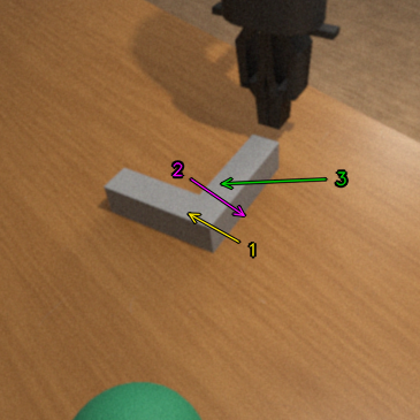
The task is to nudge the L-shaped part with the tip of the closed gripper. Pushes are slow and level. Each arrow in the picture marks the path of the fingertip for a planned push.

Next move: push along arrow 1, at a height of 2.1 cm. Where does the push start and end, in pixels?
From [238, 241] to [189, 214]

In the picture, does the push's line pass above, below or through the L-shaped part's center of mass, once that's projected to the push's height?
Below it

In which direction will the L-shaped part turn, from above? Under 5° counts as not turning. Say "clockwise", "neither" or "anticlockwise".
clockwise
